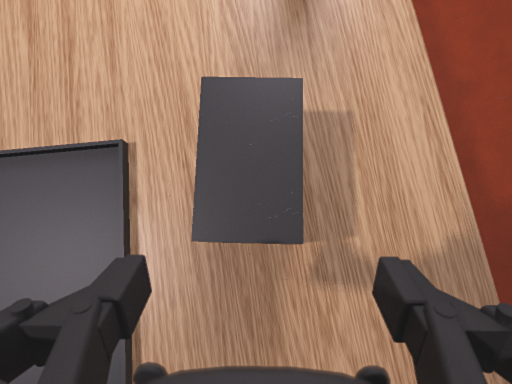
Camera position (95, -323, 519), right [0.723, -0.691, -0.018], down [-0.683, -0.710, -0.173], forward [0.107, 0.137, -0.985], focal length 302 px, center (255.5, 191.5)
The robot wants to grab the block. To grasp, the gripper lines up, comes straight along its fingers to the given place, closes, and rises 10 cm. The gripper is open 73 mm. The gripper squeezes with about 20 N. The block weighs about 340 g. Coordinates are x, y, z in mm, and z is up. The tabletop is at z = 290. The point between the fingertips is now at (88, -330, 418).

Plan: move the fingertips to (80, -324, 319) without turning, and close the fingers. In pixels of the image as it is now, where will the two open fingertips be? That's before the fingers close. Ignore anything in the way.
(189, 261) and (302, 262)

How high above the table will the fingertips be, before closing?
29 mm

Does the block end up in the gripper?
No

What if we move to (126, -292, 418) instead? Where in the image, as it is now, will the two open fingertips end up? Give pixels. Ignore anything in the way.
(163, 118) and (368, 118)

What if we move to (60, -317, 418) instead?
(58, 304) and (285, 306)

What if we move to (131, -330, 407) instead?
(245, 190) and (442, 191)

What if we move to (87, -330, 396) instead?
(168, 269) and (352, 271)
